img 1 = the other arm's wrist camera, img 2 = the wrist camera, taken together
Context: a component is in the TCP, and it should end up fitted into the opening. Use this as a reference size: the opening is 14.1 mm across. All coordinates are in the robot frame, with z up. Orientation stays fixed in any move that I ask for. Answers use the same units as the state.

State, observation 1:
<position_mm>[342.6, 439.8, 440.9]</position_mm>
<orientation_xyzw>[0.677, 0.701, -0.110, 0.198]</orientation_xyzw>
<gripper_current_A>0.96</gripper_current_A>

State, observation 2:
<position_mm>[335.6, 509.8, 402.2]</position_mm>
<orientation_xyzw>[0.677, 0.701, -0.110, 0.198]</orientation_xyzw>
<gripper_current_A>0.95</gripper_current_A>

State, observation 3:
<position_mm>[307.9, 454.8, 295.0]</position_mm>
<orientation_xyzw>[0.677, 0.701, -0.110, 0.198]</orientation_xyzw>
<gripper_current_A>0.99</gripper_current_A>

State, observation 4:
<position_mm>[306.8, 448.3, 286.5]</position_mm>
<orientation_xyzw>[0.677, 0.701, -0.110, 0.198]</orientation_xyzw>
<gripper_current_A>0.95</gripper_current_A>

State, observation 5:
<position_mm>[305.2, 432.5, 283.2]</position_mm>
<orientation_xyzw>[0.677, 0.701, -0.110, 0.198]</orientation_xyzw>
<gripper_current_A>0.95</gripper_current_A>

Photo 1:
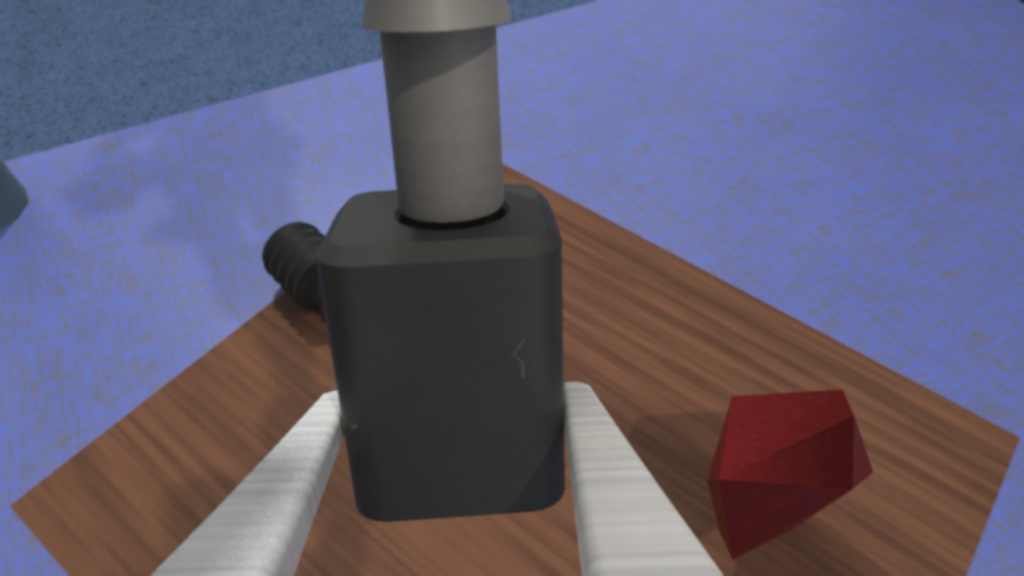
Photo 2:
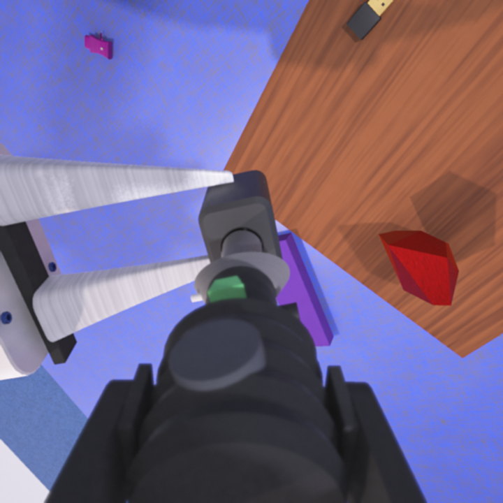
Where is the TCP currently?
[305.2, 432.5, 283.2]
